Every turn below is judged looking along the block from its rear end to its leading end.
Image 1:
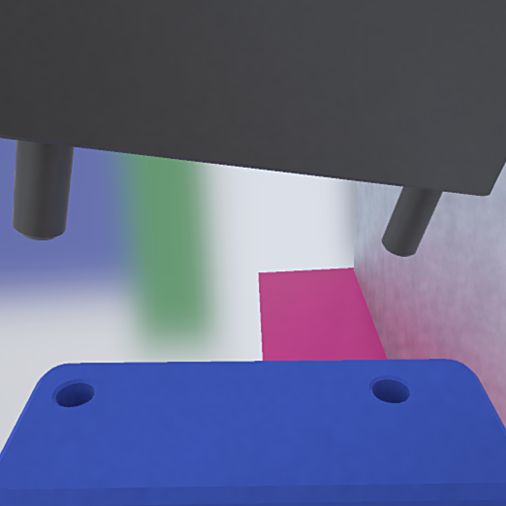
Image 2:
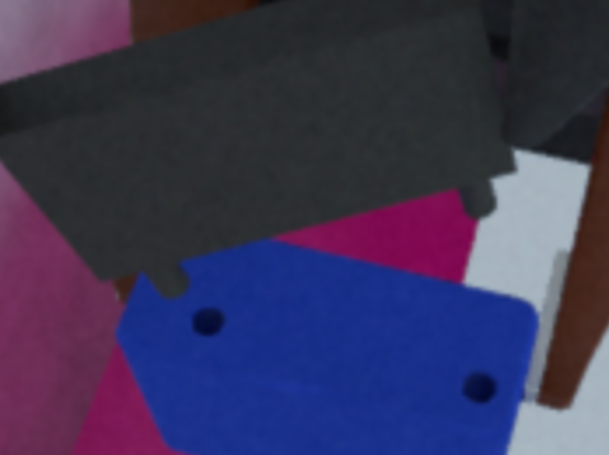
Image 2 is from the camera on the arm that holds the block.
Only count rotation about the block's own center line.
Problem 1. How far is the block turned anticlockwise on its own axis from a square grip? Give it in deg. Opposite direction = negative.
8

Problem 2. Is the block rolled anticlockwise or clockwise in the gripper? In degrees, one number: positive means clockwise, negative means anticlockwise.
-8
